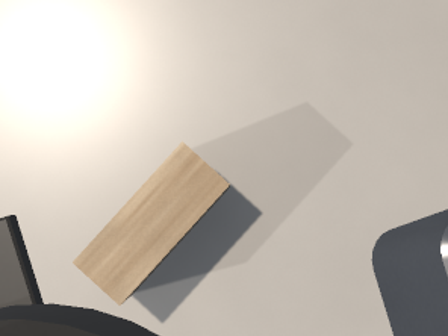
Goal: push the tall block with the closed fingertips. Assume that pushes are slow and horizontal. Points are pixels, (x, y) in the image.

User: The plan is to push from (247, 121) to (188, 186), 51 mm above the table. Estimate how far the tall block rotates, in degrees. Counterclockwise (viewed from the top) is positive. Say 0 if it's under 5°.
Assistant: 0
